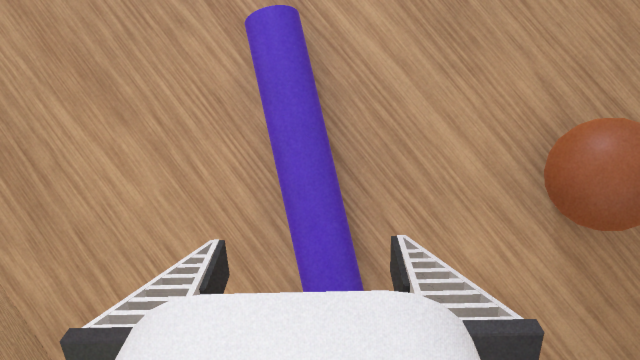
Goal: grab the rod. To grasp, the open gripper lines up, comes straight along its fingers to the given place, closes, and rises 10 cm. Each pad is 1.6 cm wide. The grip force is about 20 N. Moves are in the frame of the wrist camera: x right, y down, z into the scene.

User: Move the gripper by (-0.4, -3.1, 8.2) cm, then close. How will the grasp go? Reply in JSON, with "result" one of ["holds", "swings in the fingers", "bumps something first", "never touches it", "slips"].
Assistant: {"result": "holds"}
